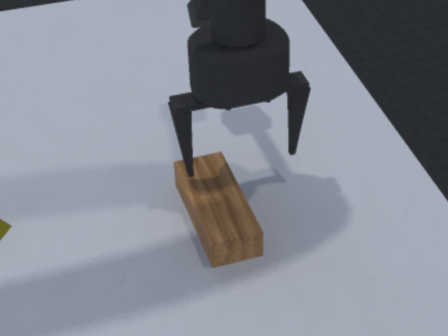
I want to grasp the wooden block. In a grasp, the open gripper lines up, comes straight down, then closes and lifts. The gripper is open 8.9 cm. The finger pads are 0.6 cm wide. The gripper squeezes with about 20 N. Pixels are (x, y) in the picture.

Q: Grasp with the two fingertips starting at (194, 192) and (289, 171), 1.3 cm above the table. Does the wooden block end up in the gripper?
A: No
